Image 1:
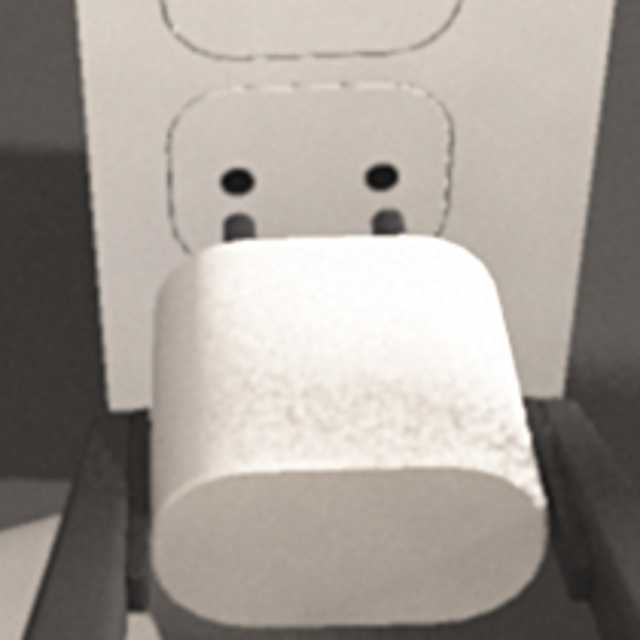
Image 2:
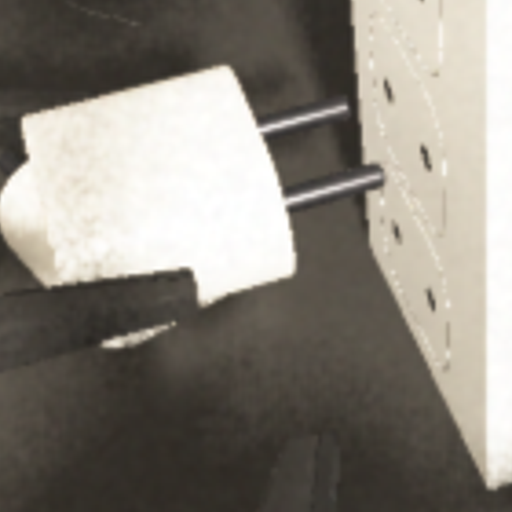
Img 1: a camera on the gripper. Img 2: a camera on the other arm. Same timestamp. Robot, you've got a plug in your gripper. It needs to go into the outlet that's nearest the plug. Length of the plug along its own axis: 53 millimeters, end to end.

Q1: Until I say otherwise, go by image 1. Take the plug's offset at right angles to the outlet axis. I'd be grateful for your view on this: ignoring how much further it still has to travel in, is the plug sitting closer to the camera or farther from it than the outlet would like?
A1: farther
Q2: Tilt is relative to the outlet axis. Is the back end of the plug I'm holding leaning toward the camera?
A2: No.
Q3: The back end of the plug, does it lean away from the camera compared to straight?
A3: Yes
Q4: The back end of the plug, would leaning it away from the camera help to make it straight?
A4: No
